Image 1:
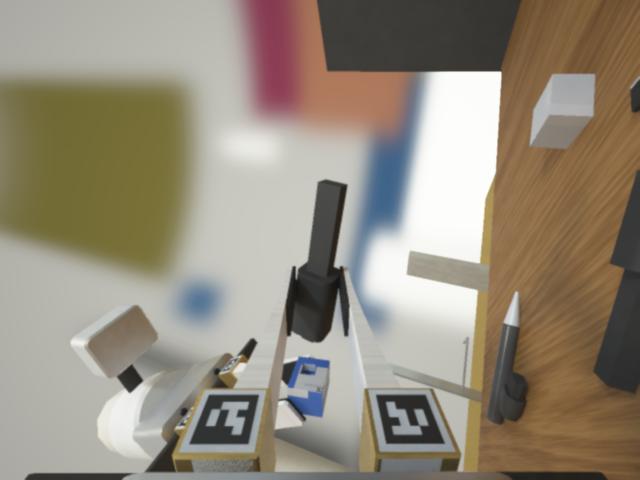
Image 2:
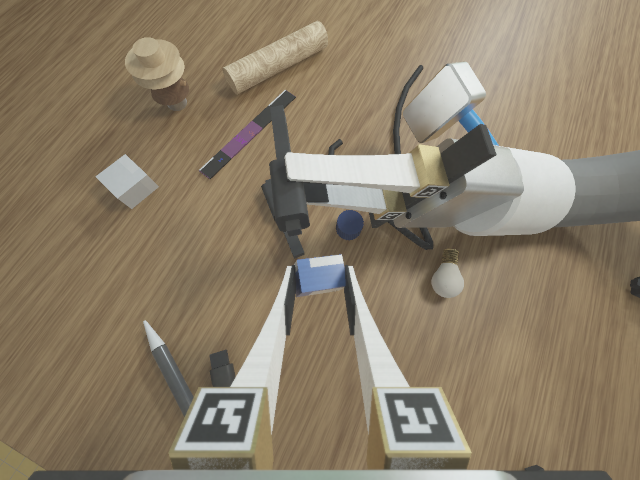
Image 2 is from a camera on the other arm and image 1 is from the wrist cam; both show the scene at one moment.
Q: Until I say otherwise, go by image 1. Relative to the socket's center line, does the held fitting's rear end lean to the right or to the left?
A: Right
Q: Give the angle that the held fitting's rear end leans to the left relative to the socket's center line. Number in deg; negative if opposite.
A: -7
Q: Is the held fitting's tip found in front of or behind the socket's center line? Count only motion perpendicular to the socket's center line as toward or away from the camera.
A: Behind
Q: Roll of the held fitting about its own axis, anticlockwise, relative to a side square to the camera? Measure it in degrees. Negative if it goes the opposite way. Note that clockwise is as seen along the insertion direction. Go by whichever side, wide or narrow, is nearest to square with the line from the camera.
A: -23
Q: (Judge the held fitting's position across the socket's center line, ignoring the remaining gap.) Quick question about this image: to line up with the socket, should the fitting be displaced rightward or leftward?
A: It should be displaced leftward.
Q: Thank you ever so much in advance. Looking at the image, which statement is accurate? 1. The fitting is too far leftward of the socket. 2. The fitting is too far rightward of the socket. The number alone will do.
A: 2
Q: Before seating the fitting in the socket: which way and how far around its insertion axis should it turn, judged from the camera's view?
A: counterclockwise 16°
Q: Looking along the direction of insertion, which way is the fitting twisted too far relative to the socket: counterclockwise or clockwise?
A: clockwise
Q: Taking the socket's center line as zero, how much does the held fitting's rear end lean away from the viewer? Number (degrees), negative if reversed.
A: -4
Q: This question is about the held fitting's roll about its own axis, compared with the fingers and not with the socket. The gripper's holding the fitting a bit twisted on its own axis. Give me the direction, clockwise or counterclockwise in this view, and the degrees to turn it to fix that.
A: Counterclockwise, 27°
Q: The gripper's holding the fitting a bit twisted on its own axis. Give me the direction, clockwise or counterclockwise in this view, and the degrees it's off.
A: Clockwise, 27°
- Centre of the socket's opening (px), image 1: (308, 369)
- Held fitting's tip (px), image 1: (310, 336)
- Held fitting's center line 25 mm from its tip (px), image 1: (315, 298)
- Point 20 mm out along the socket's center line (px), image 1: (308, 338)
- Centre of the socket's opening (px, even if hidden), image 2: (311, 261)
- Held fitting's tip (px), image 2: (294, 232)
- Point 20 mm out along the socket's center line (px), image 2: (305, 224)
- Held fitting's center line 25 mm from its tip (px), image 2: (289, 192)
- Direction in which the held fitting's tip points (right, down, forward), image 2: [0.15, 0.91, -0.39]
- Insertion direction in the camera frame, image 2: [0.17, 0.95, -0.26]
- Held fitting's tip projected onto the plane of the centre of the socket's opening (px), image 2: (299, 262)
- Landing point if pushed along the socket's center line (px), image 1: (310, 360)
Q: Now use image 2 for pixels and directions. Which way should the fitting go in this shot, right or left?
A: It should go right.
